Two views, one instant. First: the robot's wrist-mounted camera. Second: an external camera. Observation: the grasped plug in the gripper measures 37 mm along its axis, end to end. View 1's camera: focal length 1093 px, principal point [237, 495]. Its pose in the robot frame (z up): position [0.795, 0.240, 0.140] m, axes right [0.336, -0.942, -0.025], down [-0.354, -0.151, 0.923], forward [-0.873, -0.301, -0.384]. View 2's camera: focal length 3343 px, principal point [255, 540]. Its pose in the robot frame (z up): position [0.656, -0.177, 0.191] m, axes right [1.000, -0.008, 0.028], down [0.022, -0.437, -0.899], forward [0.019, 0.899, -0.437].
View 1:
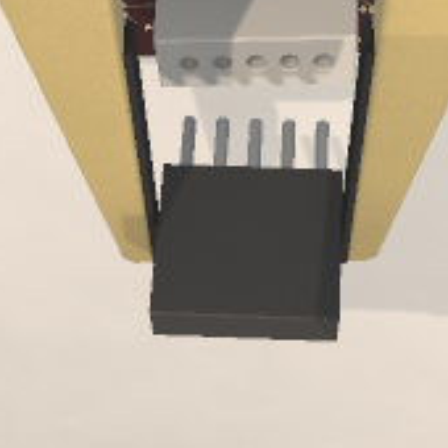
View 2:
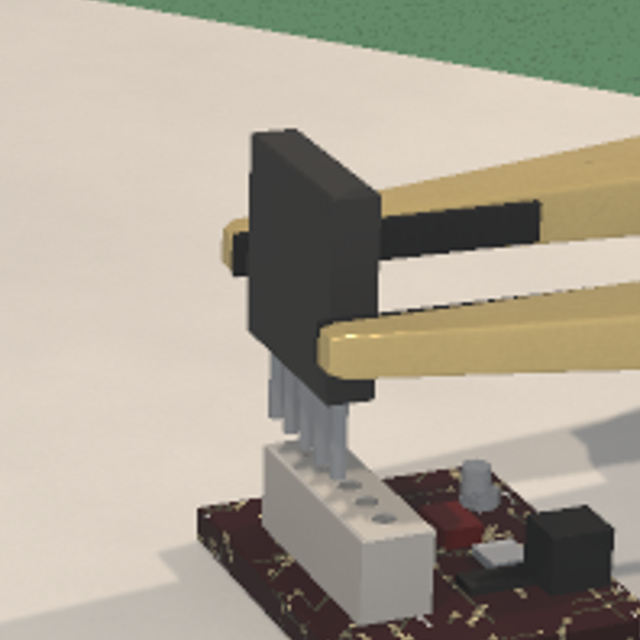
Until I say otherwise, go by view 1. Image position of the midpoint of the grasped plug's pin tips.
[256, 122]

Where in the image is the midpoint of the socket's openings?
[256, 63]

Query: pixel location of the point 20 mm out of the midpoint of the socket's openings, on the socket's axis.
[253, 171]

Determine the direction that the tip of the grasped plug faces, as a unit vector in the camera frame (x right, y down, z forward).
[0.05, -0.92, 0.38]

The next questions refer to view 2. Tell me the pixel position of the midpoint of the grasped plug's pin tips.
[306, 446]

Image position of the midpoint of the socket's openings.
[348, 484]

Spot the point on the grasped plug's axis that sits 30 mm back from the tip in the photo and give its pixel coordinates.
[313, 214]

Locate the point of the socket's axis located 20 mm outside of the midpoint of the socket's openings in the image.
[354, 335]

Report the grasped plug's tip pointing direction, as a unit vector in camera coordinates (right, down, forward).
[-0.02, 0.91, 0.41]

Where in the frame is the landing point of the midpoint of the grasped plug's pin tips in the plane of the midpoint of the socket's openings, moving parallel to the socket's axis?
[304, 490]

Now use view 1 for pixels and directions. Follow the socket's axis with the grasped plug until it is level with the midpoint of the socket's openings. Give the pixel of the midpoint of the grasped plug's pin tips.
[256, 91]

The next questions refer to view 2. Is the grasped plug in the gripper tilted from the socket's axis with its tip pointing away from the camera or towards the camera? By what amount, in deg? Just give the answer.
Towards, 1°

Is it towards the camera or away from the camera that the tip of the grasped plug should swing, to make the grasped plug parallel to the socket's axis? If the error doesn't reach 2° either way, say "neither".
neither

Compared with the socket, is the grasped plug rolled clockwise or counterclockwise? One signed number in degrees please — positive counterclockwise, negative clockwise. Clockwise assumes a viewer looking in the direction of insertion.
-2

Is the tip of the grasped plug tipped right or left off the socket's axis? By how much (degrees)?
Right, 1°

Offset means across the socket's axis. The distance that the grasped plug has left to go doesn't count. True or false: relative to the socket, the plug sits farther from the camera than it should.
False

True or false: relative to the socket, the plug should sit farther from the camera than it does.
True

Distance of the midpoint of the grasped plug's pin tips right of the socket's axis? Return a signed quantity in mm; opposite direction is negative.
-5.3

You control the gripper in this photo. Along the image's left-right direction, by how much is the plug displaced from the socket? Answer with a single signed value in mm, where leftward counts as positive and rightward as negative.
+5.3 mm
